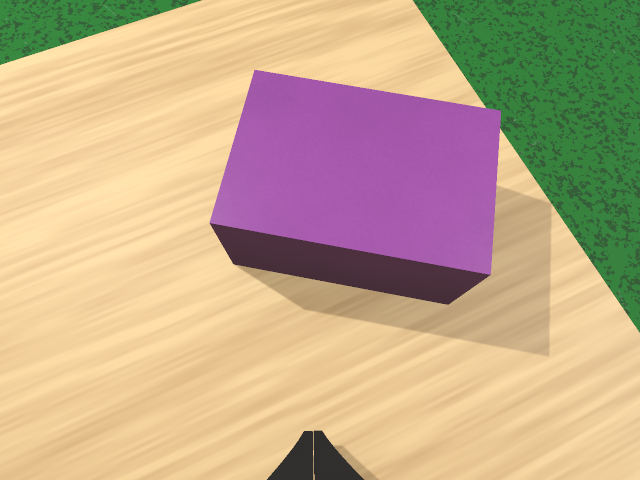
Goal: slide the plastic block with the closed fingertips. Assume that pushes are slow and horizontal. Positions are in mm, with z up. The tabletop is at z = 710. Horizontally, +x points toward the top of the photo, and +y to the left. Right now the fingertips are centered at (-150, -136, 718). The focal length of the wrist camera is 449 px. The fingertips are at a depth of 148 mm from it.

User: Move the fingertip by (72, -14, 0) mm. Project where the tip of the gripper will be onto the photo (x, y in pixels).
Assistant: (350, 237)

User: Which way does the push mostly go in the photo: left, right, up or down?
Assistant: up

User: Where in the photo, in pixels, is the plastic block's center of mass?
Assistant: (356, 193)

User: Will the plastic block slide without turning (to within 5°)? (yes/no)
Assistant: yes
